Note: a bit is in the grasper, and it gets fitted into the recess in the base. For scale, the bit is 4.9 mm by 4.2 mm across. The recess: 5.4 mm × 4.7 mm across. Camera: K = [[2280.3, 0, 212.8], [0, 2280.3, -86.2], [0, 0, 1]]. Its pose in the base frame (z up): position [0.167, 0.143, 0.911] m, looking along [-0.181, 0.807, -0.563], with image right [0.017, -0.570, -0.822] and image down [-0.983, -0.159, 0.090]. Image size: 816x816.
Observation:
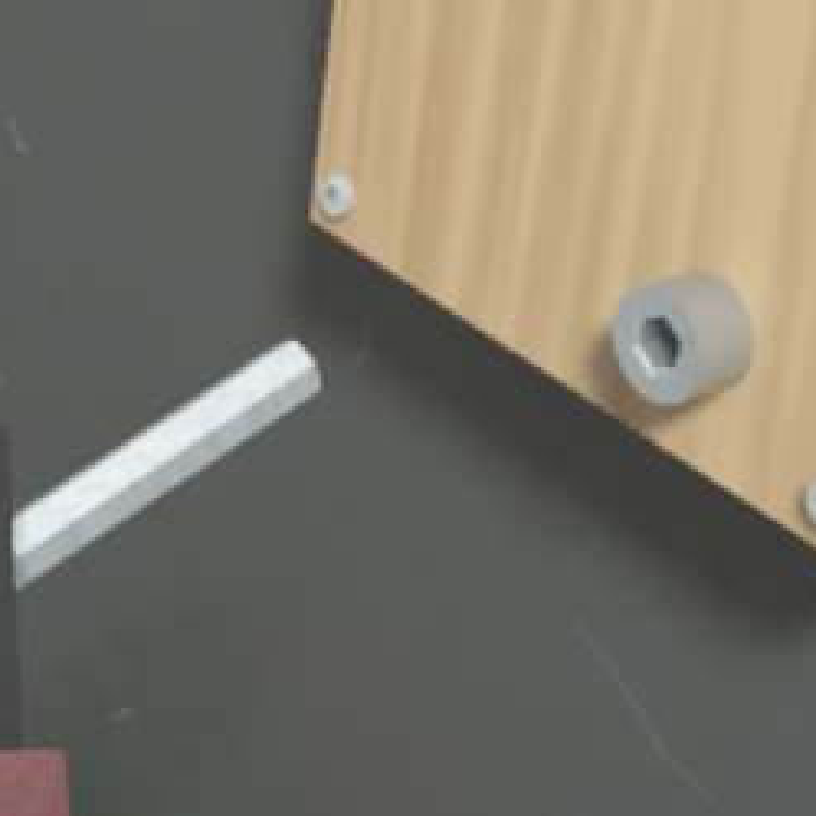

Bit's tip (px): [303, 364]
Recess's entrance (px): [656, 344]
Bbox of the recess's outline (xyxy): [636, 317, 676, 371]
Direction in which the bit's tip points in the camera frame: [0.79, -0.42, 0.44]
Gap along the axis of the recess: 43.4 mm
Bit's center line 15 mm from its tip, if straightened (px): [139, 405]
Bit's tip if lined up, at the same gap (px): [265, 452]
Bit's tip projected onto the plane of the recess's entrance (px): [700, 264]
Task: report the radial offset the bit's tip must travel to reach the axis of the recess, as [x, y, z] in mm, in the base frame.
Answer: [-8.9, 4.7, 0.0]
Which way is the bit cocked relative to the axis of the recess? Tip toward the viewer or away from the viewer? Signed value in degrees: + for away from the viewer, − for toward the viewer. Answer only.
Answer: -11
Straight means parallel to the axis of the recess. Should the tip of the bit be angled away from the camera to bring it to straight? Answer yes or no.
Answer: yes
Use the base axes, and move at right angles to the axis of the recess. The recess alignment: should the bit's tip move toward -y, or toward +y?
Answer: +y
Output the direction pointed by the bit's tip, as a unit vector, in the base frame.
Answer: [0.34, -0.03, -0.94]
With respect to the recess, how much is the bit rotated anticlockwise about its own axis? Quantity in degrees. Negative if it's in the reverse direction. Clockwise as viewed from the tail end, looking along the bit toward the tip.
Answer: +3
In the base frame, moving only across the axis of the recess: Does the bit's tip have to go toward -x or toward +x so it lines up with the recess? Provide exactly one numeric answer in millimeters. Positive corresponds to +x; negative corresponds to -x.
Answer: -8.9
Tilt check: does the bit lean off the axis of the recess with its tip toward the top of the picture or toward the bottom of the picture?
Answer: Up
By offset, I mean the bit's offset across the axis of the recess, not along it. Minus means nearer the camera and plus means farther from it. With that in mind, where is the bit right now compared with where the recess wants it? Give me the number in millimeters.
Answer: -8.3 mm
